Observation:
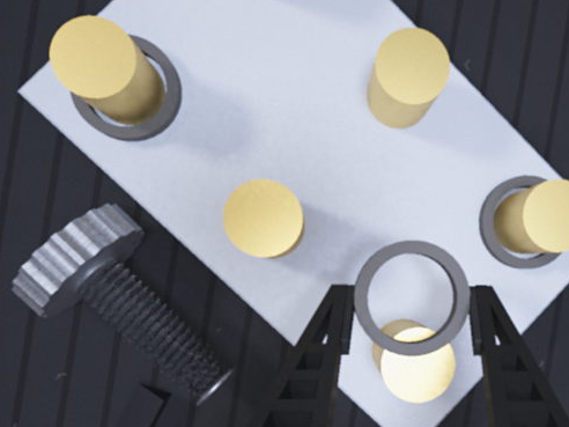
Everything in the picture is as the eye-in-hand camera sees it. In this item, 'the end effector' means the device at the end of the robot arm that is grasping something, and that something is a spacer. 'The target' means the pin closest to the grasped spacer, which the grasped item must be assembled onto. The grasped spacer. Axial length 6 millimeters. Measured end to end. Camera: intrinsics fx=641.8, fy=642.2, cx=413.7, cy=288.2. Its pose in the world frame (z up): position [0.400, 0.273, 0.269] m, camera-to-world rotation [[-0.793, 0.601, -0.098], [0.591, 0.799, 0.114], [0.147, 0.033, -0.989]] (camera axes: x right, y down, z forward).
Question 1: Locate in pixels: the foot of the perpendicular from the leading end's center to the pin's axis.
(420, 367)

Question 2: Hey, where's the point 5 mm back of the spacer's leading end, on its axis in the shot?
(412, 298)

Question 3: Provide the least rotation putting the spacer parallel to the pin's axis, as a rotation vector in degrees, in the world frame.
[0, 0, 0]

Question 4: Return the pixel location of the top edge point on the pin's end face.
(418, 328)

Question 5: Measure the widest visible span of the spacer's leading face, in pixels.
113

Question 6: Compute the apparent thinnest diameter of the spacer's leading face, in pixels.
111

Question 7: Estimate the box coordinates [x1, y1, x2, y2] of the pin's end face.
[381, 328, 454, 402]

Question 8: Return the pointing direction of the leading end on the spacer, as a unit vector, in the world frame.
[0.00, 0.00, -1.00]

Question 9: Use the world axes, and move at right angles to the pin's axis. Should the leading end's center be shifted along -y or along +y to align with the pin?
+y

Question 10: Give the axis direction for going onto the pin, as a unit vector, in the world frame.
[0.00, 0.00, -1.00]

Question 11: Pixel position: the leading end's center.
(410, 297)

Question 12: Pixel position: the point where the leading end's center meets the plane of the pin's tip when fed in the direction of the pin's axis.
(408, 296)

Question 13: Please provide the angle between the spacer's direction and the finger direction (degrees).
35

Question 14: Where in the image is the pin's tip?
(418, 365)

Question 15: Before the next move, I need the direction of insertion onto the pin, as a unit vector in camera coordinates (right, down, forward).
[-0.15, -0.03, 0.99]

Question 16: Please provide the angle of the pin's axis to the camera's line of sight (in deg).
12

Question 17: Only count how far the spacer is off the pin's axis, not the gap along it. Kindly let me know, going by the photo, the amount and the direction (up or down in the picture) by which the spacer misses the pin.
Up, 19 mm

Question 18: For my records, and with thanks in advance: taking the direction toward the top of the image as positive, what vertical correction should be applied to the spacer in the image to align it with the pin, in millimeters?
-19 mm
